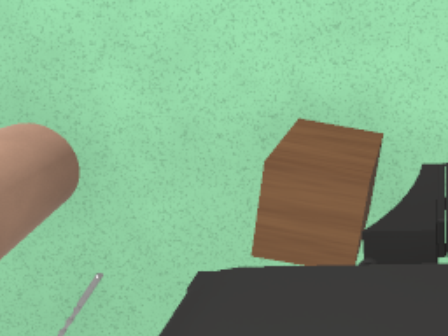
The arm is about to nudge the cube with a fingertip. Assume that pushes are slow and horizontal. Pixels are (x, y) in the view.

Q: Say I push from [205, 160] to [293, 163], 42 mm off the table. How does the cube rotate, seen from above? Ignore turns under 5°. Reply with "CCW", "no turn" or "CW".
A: CW
